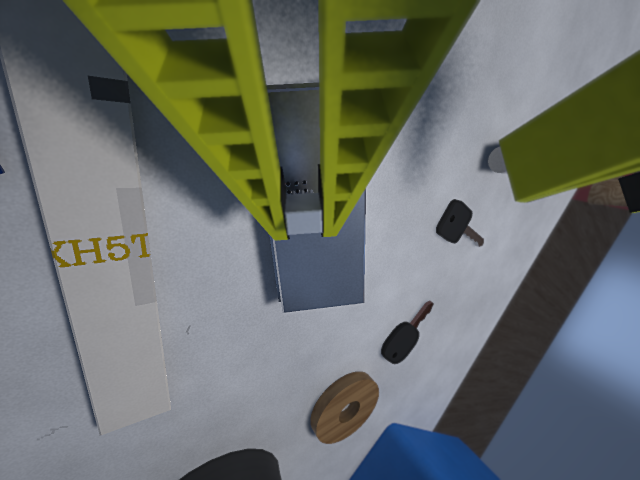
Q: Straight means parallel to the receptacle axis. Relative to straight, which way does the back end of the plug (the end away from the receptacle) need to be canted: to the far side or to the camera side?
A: Camera side

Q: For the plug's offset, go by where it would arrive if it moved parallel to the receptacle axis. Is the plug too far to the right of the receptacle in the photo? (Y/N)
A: Y

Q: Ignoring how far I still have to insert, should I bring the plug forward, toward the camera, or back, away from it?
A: I should bring it forward.

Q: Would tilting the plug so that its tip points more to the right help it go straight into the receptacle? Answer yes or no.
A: no

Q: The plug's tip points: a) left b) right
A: b

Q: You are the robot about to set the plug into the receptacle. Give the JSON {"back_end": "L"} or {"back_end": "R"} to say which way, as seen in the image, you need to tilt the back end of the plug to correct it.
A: {"back_end": "R"}
